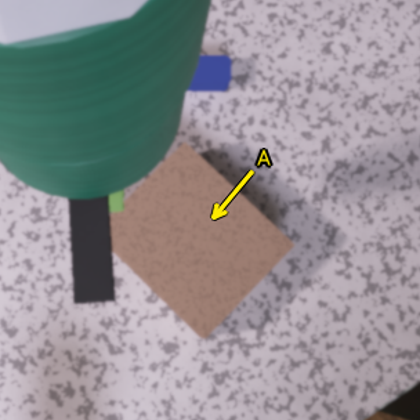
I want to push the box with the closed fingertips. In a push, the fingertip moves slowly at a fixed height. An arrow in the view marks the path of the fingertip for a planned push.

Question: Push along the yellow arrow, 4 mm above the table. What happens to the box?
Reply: It slides along with almost no turn.
